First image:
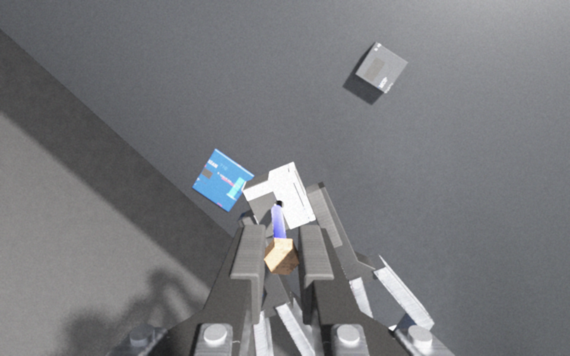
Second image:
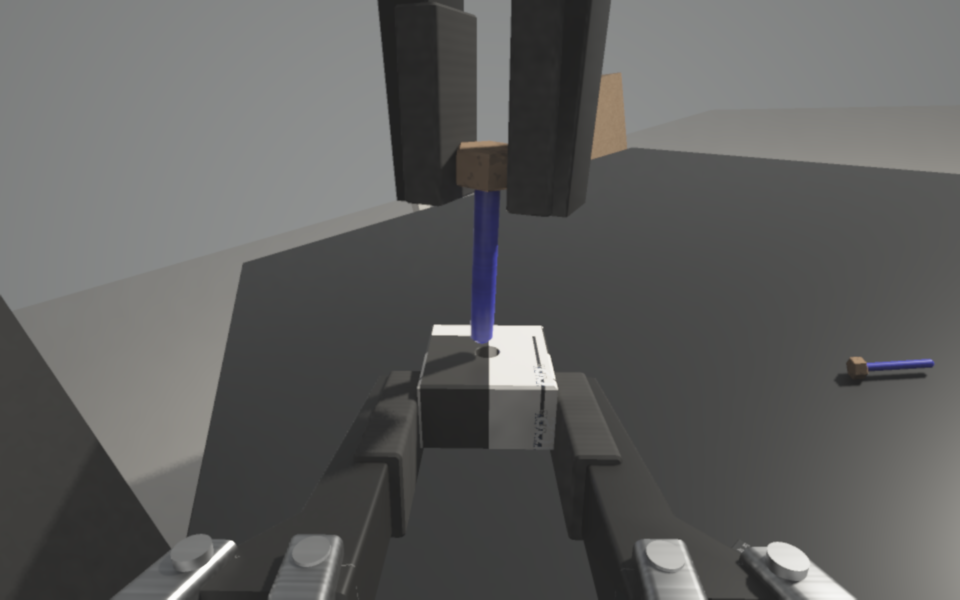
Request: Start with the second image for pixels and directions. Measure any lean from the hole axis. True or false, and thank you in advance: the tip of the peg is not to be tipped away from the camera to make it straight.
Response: True
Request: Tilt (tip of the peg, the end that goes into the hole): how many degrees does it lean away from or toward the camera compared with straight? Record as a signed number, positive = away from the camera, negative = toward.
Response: 6°
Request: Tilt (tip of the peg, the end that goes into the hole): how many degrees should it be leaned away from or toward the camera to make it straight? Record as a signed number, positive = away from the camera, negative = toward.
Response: -6°
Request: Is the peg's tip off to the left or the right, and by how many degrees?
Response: The left, 2°
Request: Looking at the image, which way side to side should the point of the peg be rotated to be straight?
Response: Right
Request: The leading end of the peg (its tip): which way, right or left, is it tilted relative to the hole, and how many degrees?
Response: Left, 2°
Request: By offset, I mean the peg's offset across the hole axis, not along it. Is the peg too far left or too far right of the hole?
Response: left
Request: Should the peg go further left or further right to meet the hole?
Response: right
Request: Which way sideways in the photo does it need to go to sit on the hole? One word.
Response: right
